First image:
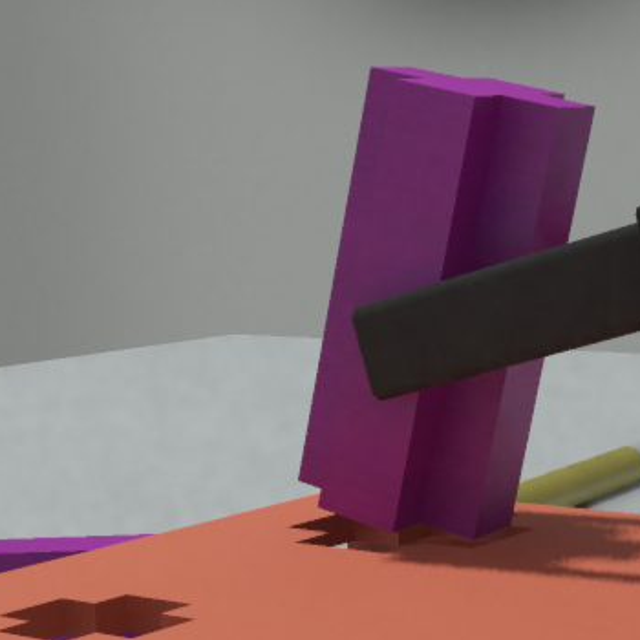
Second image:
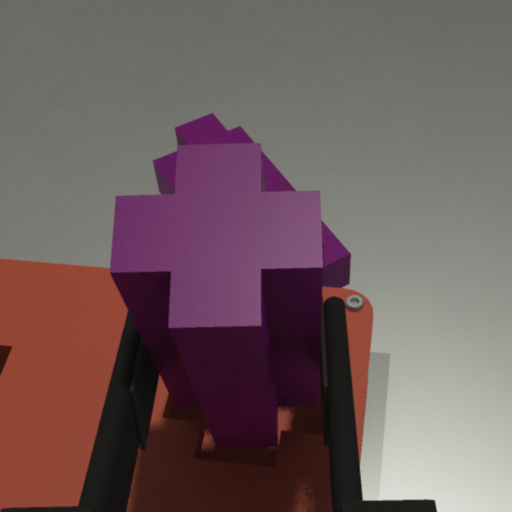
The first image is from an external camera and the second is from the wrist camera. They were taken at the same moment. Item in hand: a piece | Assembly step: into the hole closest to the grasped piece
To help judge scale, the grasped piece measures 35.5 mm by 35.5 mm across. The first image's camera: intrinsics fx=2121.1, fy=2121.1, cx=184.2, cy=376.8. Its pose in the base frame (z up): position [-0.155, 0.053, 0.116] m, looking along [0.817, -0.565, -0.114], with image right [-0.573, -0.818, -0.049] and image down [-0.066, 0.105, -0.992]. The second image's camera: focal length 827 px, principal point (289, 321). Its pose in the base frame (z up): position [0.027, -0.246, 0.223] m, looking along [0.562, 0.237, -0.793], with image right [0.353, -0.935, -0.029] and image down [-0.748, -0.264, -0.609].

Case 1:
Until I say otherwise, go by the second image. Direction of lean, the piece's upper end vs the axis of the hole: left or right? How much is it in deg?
left, 2°

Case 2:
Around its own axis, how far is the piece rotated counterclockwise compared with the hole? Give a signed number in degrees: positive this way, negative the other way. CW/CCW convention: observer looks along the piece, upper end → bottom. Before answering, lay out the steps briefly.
Across its bottom, its midline runs from (177, 380) to (318, 377)
Matched to the hole, that would run from (178, 371) to (317, 387)
So it's rolled about 8° counterclockwise
Final answer: 8

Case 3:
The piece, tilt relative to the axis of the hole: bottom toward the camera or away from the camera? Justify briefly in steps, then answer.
Bottom at (247, 379)
50 mm back along its center line: (230, 293)
If it were straight, that would be at (231, 243)
The difference has a component of 44.5 px toward the camera
At about 3.73 px/mm, that's 44.5 / 3.73 = 11.9 mm
Its upper end leans asin(11.9 / 50) = 14° that way, so its bottom points away from the camera
Final answer: away

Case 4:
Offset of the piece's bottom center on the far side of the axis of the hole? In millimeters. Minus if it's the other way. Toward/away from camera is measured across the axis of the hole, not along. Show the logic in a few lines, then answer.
The second image: bottom at (247, 379), hole at (248, 392)
The first image: bottom at (403, 502), hole at (409, 527)
Let g be the gap along the axis, d the offset away from the second image's camera, and s the offset to the right in the second image
s ≈ 0.4 mm
In the second image it looks 3.3 mm out along the axis: 0.54 g + 0.84 d = 3.3
In the first image it looks 4.5 mm out along the axis: 0.98 g + 0.07 d + 0.18 s = 4.5
Solving: g = 4.4 mm, d = 1.1 mm
Final answer: 1.1
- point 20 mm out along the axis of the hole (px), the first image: (405, 416)
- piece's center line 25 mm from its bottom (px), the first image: (428, 368)
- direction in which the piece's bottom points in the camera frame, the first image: [-0.15, 0.96, 0.24]
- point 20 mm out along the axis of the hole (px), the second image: (242, 346)
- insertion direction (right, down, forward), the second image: [0.03, 0.61, 0.79]
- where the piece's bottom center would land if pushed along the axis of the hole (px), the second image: (249, 388)
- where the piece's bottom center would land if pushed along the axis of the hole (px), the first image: (404, 527)
